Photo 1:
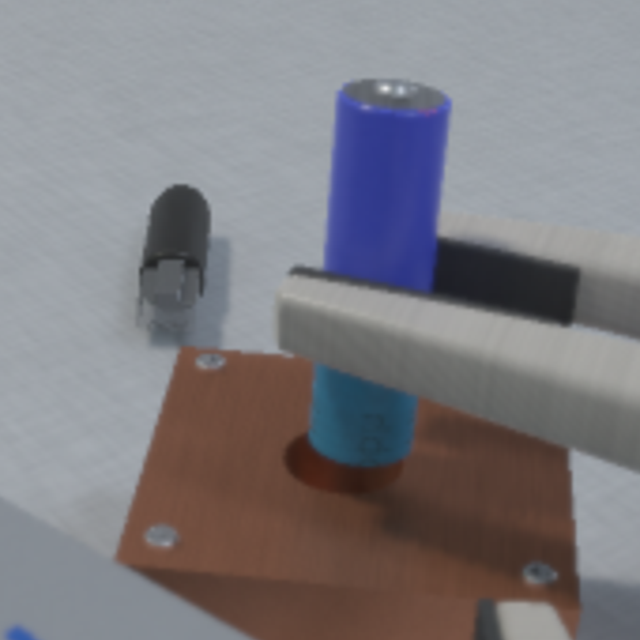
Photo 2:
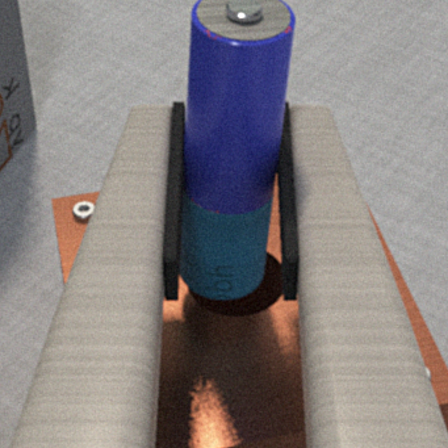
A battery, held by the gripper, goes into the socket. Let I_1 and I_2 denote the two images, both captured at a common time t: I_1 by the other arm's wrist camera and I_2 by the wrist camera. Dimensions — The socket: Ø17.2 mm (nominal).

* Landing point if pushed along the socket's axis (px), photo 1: (357, 473)
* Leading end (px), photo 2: (220, 269)
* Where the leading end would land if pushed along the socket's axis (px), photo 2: (221, 291)
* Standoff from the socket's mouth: 5.3 mm
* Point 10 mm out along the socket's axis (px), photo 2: (236, 236)
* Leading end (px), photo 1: (360, 442)
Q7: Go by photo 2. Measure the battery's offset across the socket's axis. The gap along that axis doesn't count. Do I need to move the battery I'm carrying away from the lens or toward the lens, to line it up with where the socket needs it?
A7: I need to move it away from the lens.
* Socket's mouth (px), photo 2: (236, 278)
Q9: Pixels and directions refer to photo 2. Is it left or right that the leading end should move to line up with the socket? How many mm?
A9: 2.6 mm right
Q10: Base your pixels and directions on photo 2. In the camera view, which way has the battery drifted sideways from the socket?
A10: To the left
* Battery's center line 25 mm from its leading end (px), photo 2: (231, 154)
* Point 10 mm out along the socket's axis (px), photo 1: (348, 399)
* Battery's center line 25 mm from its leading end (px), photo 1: (377, 276)
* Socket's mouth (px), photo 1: (343, 459)
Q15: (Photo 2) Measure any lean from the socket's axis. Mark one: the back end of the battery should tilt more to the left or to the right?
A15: left
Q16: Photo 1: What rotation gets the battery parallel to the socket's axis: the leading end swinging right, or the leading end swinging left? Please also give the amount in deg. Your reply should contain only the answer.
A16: 1° right
